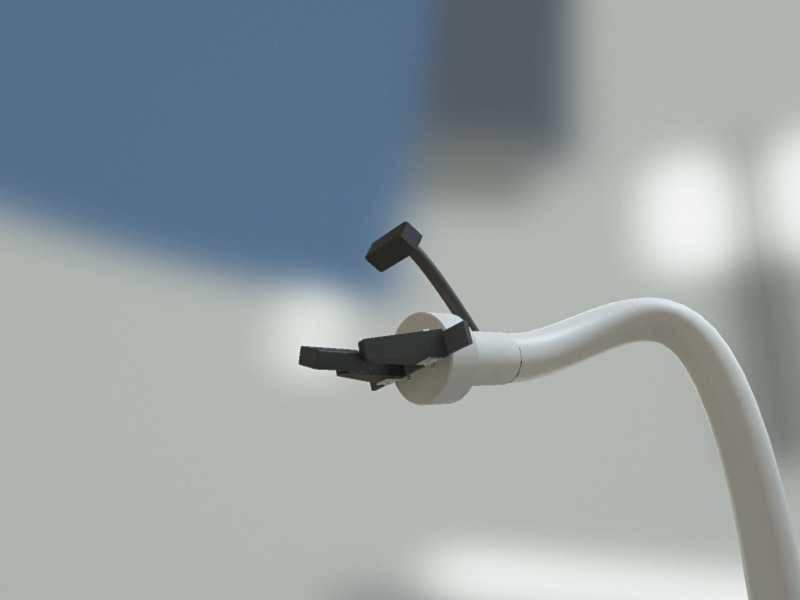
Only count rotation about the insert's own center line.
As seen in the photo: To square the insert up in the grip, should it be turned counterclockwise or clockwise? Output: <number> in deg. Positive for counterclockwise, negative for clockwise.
+27

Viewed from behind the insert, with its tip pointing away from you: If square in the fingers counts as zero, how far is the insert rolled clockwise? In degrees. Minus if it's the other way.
-27

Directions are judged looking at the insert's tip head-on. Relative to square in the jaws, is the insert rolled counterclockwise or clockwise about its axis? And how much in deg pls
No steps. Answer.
clockwise, 27°

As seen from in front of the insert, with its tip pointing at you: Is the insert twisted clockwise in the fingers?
yes
